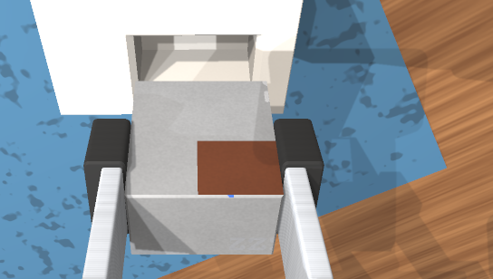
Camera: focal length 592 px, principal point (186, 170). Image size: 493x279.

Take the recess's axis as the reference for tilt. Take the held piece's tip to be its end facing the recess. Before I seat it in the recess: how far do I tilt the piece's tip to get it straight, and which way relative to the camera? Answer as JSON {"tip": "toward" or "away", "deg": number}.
{"tip": "toward", "deg": 6.9}

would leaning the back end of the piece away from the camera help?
yes

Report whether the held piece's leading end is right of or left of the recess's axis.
right

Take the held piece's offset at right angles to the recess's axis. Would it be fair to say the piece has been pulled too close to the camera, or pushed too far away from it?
pulled

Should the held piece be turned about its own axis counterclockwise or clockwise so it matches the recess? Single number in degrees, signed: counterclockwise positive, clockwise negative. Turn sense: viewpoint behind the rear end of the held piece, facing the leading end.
0.7
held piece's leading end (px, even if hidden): (200, 111)
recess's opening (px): (195, 69)
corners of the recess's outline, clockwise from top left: (132, 40), (257, 39), (251, 95), (139, 96)
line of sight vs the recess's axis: 43.5°
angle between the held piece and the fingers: 7.5°
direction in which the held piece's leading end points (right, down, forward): [0.00, -0.72, 0.69]
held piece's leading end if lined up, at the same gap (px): (195, 116)
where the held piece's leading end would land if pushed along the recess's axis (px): (199, 64)
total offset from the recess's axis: 2 mm
